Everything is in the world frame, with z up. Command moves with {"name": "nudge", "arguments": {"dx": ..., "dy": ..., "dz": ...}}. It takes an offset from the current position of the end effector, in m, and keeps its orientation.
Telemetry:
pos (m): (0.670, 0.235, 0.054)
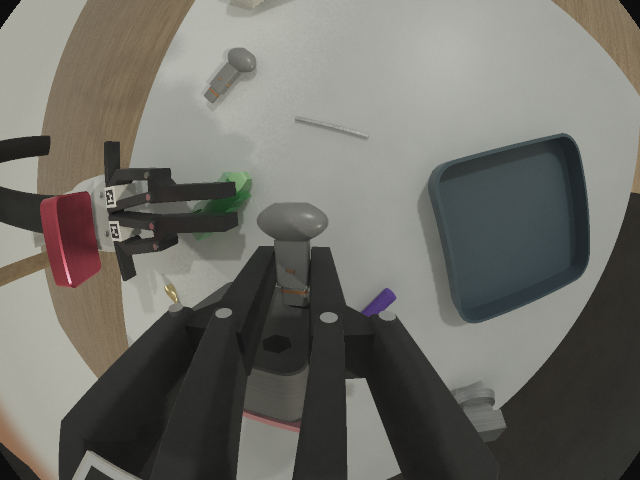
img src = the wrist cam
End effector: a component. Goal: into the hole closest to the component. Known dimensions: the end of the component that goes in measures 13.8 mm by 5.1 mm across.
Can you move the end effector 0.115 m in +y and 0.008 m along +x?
{"name": "nudge", "arguments": {"dx": 0.008, "dy": 0.115, "dz": 0.000}}
